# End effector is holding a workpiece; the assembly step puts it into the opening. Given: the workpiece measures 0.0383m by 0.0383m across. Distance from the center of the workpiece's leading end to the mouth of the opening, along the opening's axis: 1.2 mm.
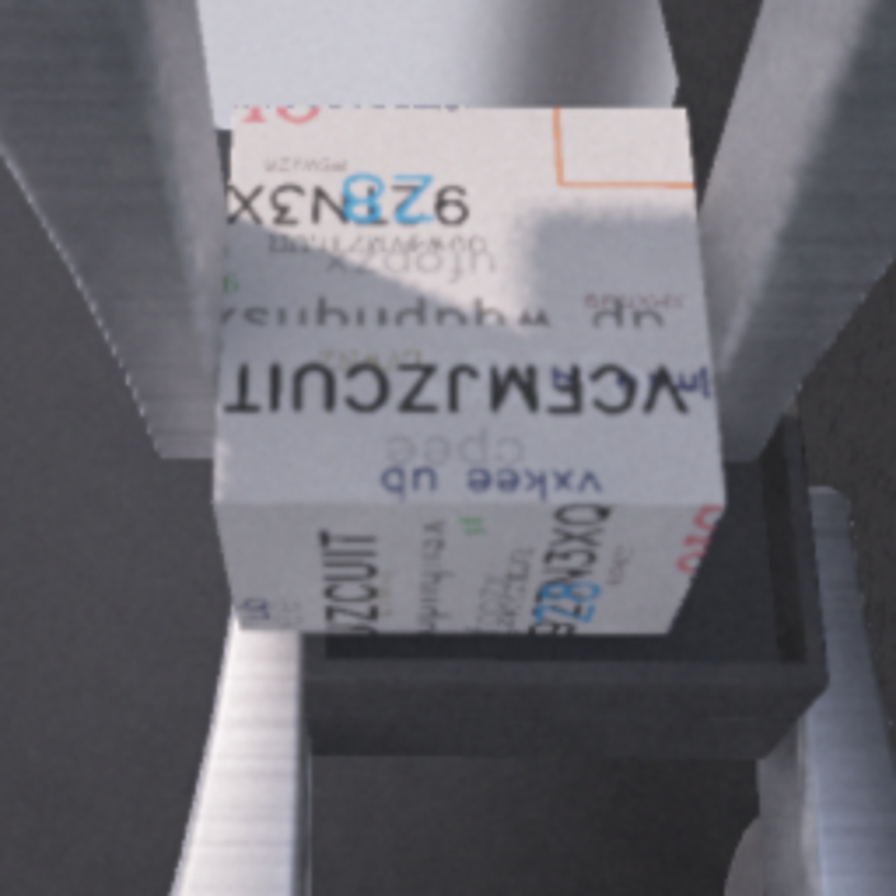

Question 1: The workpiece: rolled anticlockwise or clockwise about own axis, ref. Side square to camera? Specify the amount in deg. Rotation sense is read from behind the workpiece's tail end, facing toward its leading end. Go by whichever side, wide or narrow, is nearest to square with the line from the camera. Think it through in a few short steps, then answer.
Across its leading end, its midline runs from [247, 446] to [653, 449]
Square to the camera, that would run from [249, 430] to [654, 464]
So it's rolled about 5° anticlockwise
Answer: anticlockwise, 5°
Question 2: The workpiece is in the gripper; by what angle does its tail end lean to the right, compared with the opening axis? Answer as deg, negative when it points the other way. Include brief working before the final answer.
Leading end at [450, 447]
20 mm back along its center line: [462, 316]
If it were straight, that would be at [465, 326]
The difference has a component of 4.8 px to the left
At about 12.27 px/mm, that's 4.8 / 12.27 = 0.4 mm
Its tail end leans asin(0.4 / 20) = 1° that way, so its leading end points to the right
Answer: -1
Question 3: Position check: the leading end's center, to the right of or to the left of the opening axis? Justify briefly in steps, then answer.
Leading end at [450, 447], opening at [557, 447]
Gap along the axis ≈ 1.2 mm
Pushed straight in, it lands at [450, 454]
Its miss has a component of 104.7 px to the left
Scale that way ≈ 10.52 px/mm
Offset = 104.7 / 10.52 = 10.0 mm
Answer: left
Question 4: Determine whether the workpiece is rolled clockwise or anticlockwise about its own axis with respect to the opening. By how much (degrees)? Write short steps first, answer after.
Across its leading end, its midline runs from [247, 446] to [653, 449]
Matched to the opening, that would run from [247, 446] to [653, 449]
So it's rolled about 0°
Answer: 0°
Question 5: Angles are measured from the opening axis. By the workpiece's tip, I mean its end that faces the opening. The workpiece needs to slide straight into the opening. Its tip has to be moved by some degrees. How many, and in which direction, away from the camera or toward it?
3 degrees, away from the camera.
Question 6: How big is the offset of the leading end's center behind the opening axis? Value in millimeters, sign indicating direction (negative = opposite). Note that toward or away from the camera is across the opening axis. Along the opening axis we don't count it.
-2.8
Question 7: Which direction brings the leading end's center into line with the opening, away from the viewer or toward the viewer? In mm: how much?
away, 2.8 mm
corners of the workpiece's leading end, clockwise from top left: [254, 280], [640, 283], [668, 633], [239, 631]
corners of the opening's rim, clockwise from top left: [332, 252], [765, 258], [807, 663], [325, 659]
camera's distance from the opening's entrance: 14.2 cm
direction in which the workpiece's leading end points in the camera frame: [-0.01, 0.39, 0.92]
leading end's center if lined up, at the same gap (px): [559, 440]
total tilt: 3°
